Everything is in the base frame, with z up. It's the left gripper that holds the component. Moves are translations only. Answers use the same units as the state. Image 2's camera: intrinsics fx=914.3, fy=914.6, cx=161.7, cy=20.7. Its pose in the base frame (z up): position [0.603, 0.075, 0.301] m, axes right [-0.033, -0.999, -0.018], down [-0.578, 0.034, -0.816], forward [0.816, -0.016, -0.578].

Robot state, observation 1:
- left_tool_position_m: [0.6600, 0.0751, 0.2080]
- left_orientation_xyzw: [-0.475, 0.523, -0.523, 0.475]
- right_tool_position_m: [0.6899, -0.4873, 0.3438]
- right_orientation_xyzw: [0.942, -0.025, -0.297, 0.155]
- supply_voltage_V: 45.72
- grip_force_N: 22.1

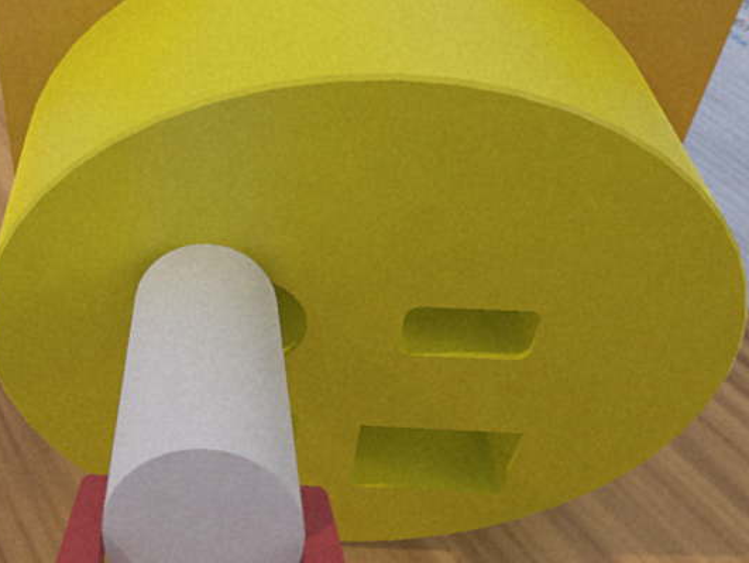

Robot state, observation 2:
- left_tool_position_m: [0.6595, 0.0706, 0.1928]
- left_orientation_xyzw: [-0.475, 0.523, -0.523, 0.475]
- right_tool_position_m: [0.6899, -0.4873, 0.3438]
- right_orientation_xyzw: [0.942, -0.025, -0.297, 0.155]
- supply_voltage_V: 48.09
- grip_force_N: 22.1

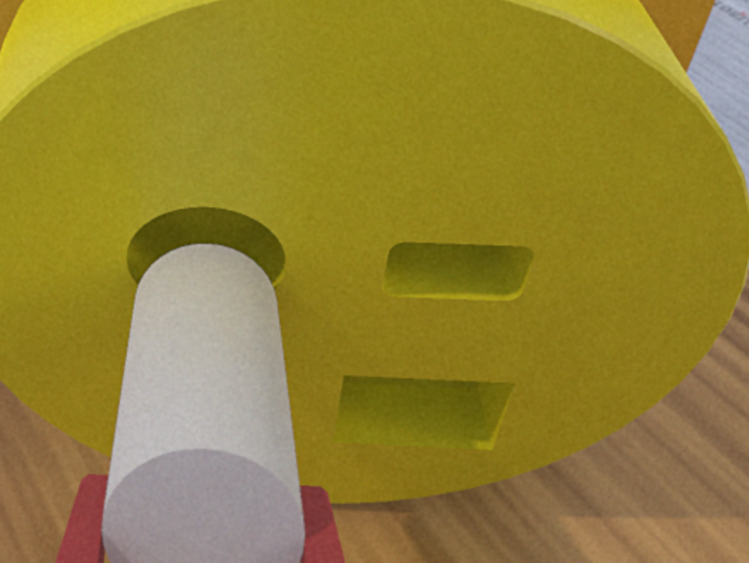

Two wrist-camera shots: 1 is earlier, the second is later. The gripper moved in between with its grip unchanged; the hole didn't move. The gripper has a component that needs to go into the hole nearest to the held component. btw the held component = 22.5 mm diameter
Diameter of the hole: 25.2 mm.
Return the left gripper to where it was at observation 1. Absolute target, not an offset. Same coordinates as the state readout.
[0.6600, 0.0751, 0.2080]
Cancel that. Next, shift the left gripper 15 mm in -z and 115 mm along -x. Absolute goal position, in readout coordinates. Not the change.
[0.5445, 0.0706, 0.1778]
